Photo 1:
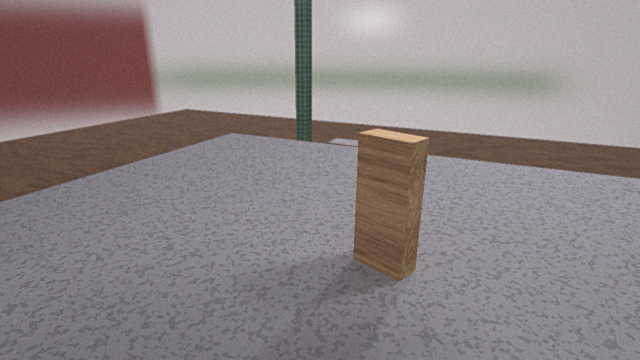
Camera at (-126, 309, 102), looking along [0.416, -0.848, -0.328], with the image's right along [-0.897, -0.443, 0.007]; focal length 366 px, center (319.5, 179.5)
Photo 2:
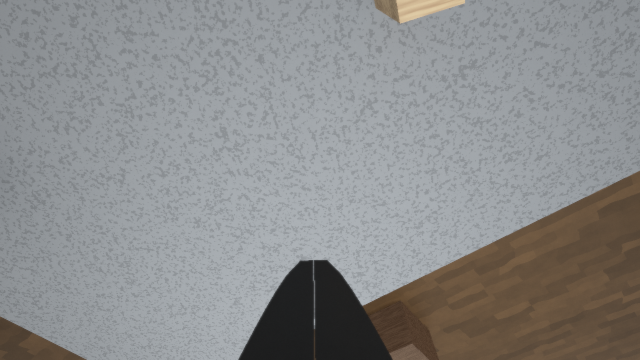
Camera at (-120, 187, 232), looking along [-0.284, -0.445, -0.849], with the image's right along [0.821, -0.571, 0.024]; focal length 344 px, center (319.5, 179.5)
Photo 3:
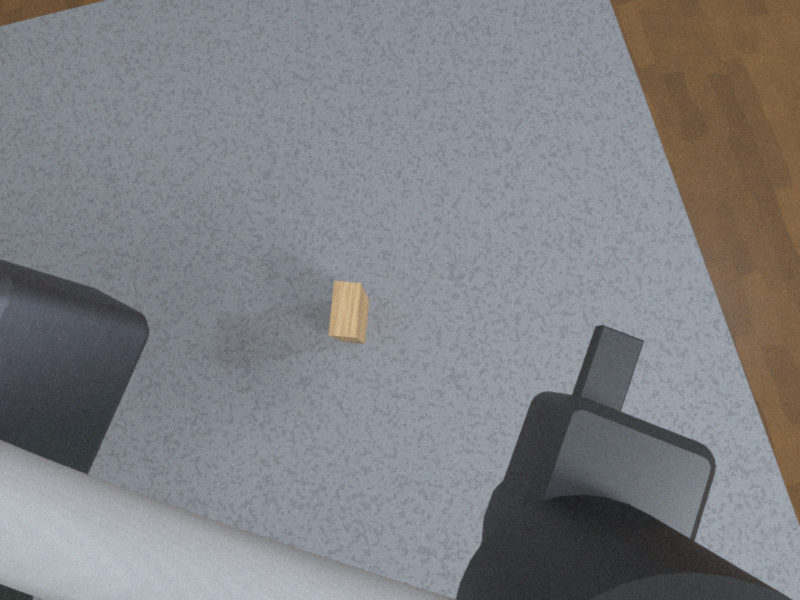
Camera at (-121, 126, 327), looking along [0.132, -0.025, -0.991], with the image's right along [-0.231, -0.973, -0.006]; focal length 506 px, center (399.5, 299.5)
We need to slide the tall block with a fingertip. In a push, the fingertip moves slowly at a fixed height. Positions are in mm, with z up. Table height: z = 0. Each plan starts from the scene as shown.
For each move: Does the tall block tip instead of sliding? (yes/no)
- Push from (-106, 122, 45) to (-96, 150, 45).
yes
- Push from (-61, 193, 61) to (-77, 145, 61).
yes
